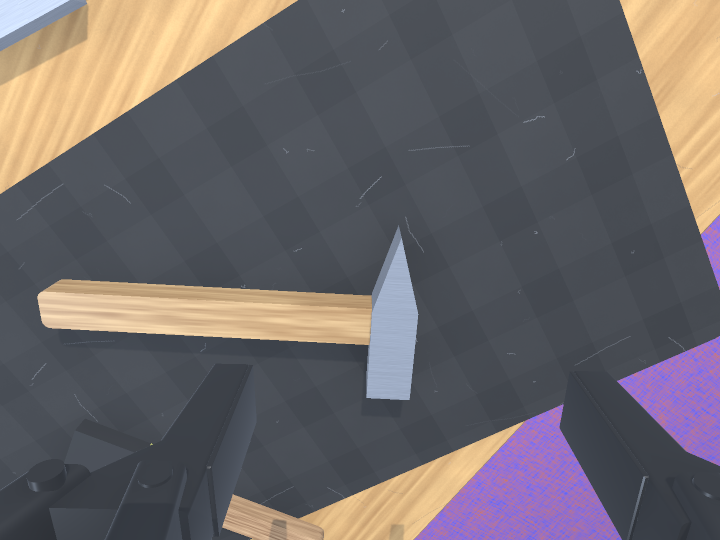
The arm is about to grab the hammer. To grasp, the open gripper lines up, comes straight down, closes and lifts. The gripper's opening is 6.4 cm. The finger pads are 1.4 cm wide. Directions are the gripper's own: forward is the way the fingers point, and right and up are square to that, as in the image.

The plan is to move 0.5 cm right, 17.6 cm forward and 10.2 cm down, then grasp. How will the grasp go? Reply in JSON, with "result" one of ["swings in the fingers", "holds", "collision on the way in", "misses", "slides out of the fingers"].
{"result": "holds"}
